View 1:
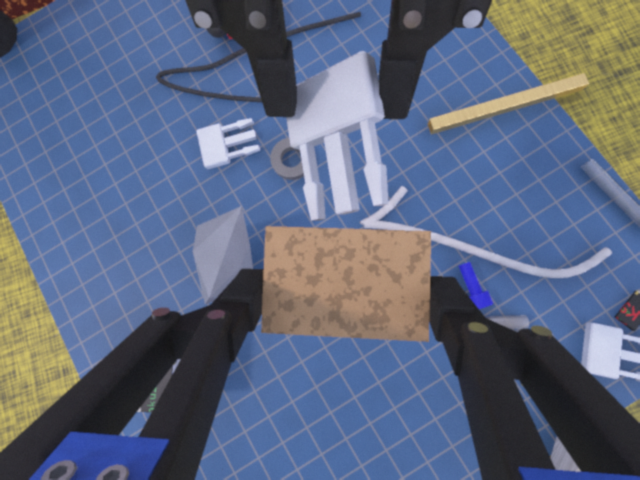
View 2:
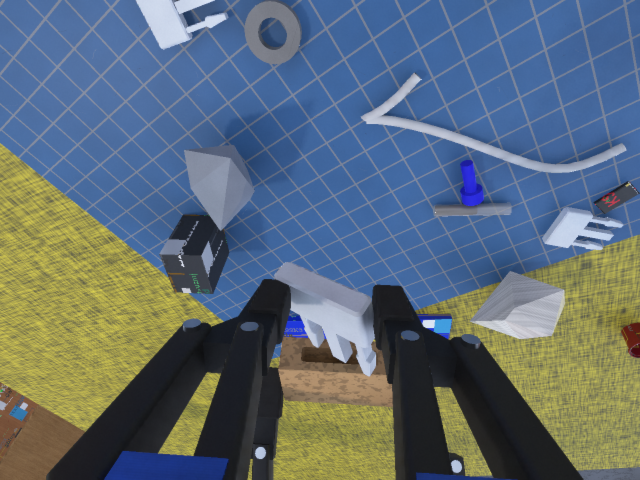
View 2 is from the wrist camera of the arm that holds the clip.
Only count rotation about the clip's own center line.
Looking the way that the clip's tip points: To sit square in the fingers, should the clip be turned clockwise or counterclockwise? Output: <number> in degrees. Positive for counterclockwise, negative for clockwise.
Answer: 31
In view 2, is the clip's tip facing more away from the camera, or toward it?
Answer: away
